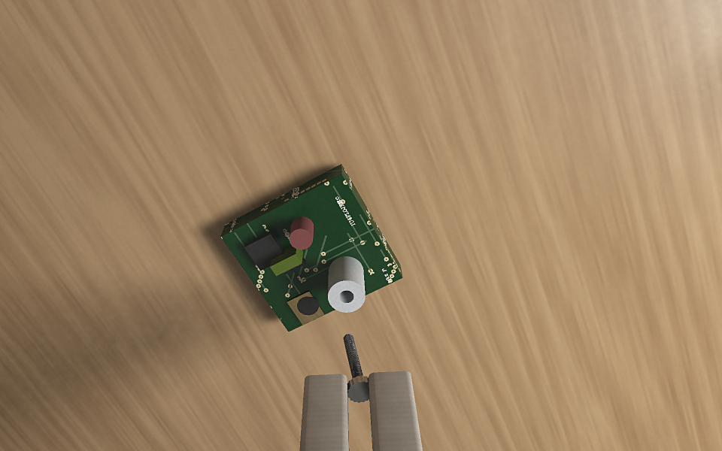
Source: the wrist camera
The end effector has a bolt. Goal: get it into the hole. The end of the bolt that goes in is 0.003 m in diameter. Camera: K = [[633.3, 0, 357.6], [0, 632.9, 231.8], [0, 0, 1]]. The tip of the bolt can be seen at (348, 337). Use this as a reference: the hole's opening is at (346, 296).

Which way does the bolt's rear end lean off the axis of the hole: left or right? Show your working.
Tip at (348, 337)
20 mm back along its center line: (359, 386)
If it were straight, that would be at (349, 383)
The difference has a component of 10.6 px right
At about 3.92 px/mm, that's 10.6 / 3.92 = 2.7 mm
Its rear end leans asin(2.7 / 20) = 8° that way, so its tip points left
Final answer: right
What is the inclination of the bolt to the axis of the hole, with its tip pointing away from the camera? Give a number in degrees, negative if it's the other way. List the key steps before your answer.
Tip at (348, 337)
20 mm back along its center line: (359, 386)
If it were straight, that would be at (349, 383)
The difference has a component of 4.1 px away from the camera
At about 3.11 px/mm, that's 4.1 / 3.11 = 1.3 mm
Its rear end leans asin(1.3 / 20) = 4° that way, so its tip points toward the camera
Final answer: -4
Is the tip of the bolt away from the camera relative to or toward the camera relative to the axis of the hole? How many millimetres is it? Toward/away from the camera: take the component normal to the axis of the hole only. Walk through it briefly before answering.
Tip at (348, 337), hole at (346, 296)
Gap along the axis ≈ 9.9 mm
Pushed straight in, it lands at (347, 318)
Its miss has a component of 21.3 px away from the camera
Scale that way ≈ 2.88 px/mm
Offset = 21.3 / 2.88 = 7.4 mm
Final answer: 7.4 mm away
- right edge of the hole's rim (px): (353, 296)
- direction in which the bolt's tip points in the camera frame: [-0.16, -0.49, 0.86]
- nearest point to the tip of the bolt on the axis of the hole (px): (347, 315)
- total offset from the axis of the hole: 7.4 mm
